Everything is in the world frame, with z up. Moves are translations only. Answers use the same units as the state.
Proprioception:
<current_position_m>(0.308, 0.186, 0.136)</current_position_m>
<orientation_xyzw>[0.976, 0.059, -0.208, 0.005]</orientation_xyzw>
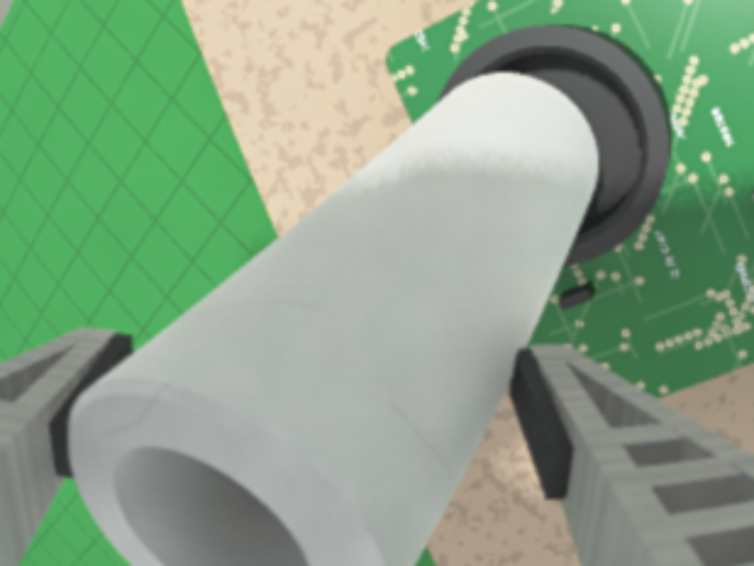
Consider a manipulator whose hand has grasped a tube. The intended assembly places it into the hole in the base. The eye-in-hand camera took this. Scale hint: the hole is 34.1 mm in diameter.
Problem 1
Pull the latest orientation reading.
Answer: [0.976, 0.059, -0.208, 0.005]
